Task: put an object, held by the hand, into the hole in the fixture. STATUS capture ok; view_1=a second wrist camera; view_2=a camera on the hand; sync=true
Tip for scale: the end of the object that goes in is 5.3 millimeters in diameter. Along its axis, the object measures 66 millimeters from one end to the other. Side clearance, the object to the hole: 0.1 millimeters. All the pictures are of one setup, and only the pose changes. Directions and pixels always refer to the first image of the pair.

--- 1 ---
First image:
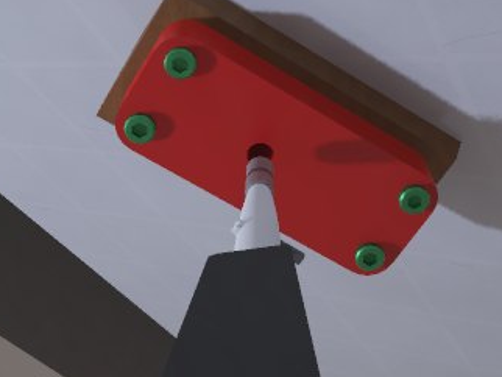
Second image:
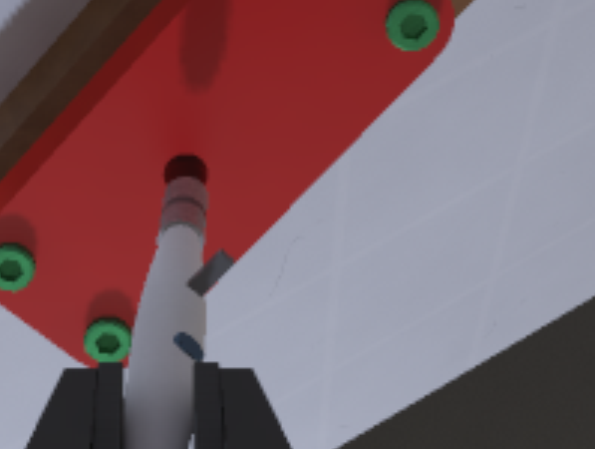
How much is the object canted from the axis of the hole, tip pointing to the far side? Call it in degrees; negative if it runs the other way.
4
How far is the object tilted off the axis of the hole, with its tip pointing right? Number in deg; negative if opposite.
1

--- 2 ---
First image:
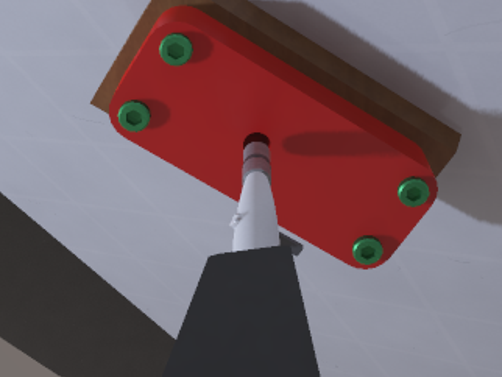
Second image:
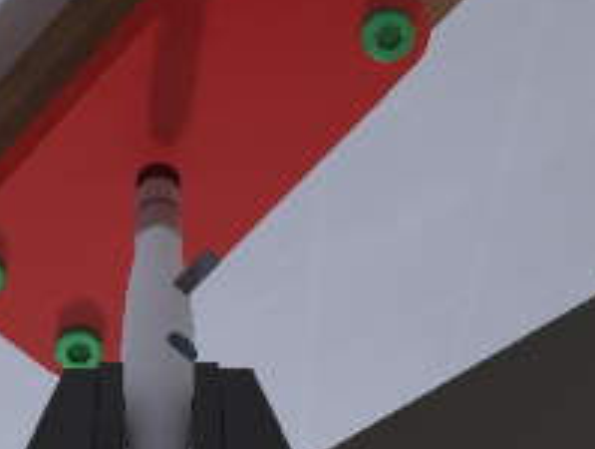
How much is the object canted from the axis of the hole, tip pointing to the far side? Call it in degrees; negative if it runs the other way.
0
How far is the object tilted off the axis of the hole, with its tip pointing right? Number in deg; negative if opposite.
0

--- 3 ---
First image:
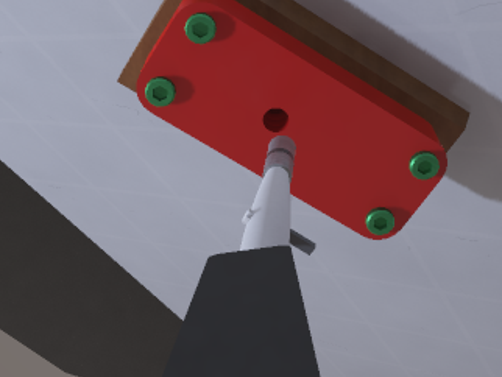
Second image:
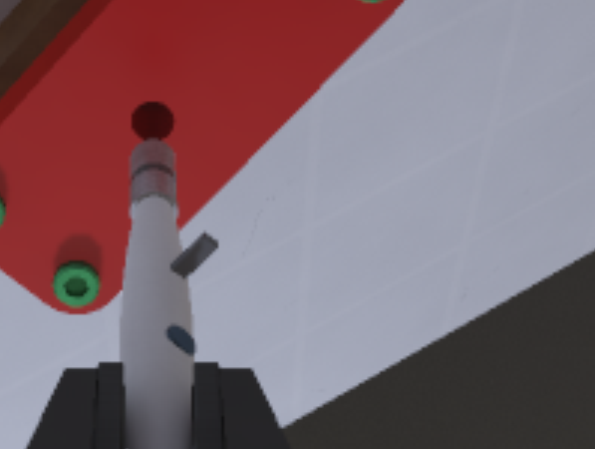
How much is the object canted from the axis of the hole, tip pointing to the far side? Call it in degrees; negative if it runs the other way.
-1
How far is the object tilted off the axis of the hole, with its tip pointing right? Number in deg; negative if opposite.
5

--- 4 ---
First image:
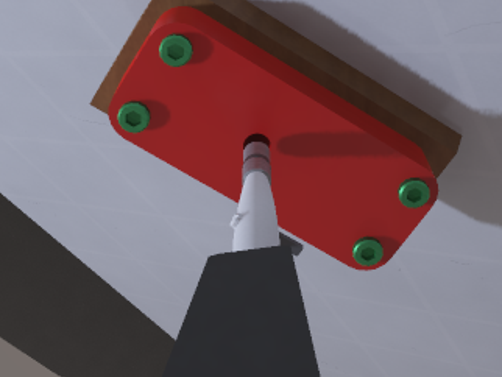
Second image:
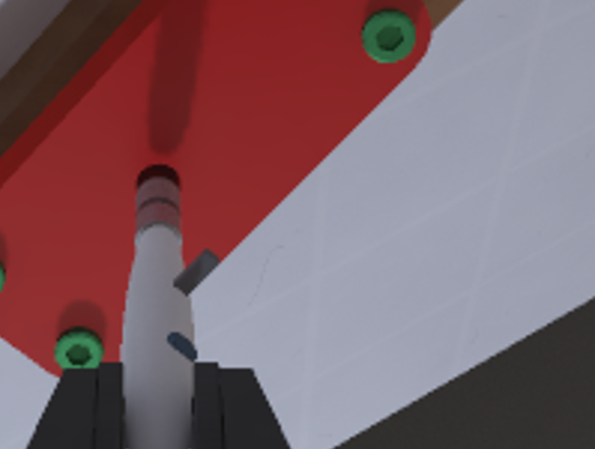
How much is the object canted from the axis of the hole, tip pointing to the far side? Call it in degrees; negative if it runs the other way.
0
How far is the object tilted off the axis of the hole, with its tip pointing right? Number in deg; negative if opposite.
0
